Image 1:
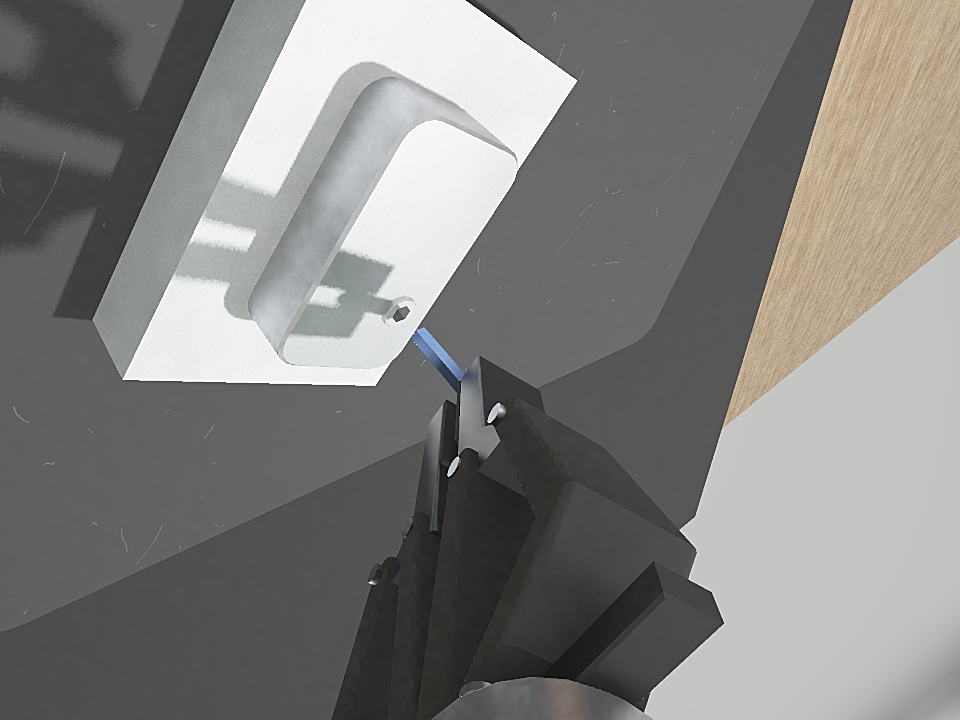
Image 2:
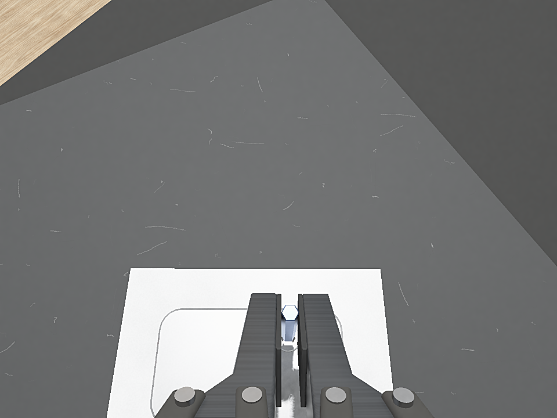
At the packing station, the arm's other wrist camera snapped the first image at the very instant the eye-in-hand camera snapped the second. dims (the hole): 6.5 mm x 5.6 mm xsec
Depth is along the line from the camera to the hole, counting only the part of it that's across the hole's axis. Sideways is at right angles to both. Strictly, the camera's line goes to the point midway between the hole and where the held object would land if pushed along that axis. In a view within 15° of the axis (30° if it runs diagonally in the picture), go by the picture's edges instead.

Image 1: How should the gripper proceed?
It's lined up and straight, so push it straight in.
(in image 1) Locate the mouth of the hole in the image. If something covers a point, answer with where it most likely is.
(401, 314)
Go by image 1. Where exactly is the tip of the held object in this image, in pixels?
(418, 334)
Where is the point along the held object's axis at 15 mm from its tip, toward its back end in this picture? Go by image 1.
(447, 367)
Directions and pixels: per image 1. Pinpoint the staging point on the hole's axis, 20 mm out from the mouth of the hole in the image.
(437, 357)
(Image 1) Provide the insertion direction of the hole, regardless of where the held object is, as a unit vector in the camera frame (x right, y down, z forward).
[-0.58, -0.65, 0.48]
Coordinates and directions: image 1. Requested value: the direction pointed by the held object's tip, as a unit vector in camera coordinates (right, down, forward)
[-0.58, -0.65, 0.48]
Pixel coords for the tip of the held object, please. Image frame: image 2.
(288, 335)
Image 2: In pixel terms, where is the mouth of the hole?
(288, 338)
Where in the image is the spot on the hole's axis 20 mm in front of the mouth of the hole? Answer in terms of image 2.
(288, 331)
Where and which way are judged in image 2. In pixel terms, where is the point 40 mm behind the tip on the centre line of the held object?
(289, 316)
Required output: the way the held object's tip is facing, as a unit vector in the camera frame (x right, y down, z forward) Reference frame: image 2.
[0.01, 0.43, 0.90]
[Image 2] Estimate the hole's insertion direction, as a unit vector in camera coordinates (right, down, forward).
[0.01, 0.43, 0.90]
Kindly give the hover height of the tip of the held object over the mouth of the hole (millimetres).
9.7 mm
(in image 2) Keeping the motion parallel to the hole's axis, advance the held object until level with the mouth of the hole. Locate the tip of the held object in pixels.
(287, 338)
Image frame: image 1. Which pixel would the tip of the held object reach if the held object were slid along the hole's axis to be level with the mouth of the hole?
(401, 313)
